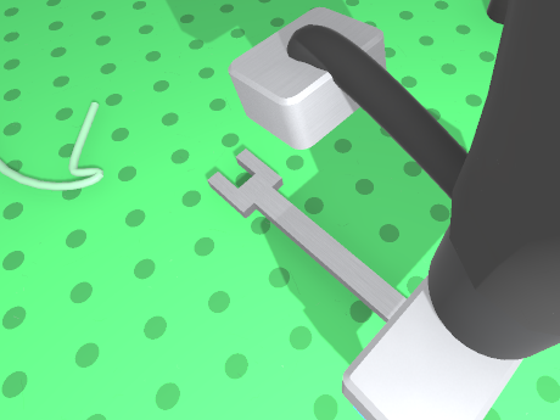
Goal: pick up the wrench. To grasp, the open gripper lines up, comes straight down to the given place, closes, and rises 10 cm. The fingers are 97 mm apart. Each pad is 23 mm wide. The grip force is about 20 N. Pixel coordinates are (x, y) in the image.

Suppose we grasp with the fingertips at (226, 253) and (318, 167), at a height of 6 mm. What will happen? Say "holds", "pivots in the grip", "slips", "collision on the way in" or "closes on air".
holds
